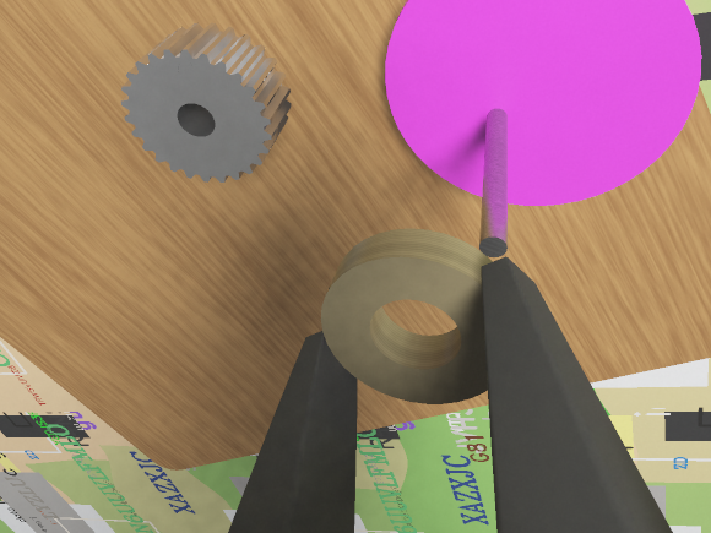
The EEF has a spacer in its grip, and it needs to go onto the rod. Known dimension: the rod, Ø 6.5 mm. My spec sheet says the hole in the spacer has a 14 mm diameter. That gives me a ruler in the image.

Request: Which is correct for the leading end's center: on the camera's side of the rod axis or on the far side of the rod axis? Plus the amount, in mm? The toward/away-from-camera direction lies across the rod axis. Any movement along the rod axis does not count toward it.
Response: 23.1 mm to the camera's side
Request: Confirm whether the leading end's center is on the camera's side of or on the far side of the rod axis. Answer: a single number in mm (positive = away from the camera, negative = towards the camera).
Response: -23.1
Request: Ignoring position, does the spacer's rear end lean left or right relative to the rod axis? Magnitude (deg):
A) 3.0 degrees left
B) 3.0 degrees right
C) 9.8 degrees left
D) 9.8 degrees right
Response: A
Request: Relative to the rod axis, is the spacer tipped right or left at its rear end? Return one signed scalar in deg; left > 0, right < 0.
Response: 3.0
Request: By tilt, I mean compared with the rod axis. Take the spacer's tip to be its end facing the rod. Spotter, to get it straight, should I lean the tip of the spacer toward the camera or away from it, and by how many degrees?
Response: Toward the camera, 5.1°
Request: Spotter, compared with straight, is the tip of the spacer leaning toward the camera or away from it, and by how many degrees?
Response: Away from the camera, 5.1°
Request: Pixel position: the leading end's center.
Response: (422, 302)
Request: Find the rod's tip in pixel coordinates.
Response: (493, 247)
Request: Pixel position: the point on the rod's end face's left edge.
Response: (479, 245)
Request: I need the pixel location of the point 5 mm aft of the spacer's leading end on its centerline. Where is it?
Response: (417, 325)
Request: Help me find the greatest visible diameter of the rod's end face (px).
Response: 28
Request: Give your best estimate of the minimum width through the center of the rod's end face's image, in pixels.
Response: 21
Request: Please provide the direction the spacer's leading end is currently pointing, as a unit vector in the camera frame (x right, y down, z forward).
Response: [0.19, -0.45, 0.87]
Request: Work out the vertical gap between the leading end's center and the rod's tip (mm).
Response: 39.4
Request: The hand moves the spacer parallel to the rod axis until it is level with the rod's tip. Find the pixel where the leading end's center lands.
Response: (444, 162)
